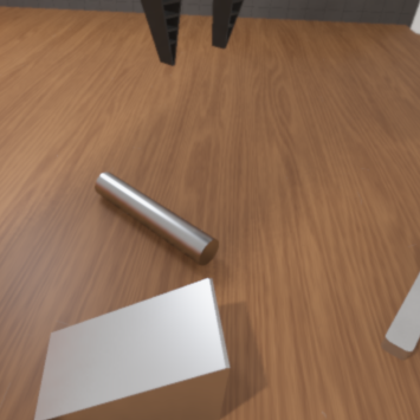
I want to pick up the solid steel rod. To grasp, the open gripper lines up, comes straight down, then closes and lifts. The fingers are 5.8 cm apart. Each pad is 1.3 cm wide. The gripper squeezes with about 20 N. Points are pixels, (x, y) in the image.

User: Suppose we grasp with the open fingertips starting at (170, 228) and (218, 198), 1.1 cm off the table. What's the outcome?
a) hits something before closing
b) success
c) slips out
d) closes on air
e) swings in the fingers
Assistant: a
